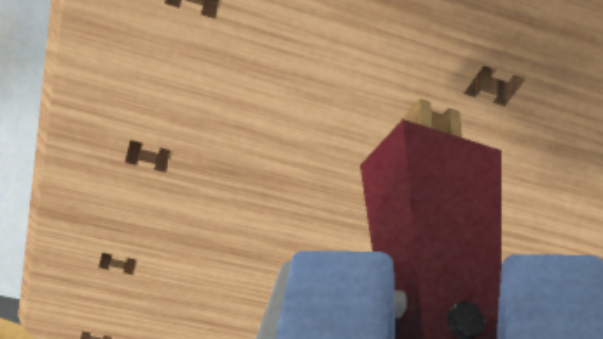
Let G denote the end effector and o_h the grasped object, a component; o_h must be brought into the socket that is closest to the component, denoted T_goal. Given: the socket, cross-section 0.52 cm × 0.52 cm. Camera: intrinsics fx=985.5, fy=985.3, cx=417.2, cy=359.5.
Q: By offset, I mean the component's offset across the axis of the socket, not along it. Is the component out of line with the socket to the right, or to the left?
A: left

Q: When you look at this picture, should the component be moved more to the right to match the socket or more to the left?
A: right

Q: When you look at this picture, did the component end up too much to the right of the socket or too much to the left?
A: left

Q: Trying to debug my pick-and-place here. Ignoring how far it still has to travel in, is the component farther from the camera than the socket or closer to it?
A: Closer

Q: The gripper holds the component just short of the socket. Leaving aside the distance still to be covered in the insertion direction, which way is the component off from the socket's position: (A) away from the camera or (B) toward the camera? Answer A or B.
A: B

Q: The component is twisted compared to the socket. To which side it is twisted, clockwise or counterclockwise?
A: Clockwise

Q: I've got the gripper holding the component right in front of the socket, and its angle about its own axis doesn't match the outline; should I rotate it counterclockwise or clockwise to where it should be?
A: Rotate it 8° counterclockwise.

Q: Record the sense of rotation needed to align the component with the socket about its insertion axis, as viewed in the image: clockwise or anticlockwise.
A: anticlockwise

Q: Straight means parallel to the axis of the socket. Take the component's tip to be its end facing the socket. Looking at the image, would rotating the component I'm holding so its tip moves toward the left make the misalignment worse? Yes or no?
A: Yes

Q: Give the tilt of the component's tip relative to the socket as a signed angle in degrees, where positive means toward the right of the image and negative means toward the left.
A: -5°

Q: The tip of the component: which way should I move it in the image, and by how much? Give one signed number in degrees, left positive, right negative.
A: -5°

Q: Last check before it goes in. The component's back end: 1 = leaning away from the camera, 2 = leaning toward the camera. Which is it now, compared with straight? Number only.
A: 1

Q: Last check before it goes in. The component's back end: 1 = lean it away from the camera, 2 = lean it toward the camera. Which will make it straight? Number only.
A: 2
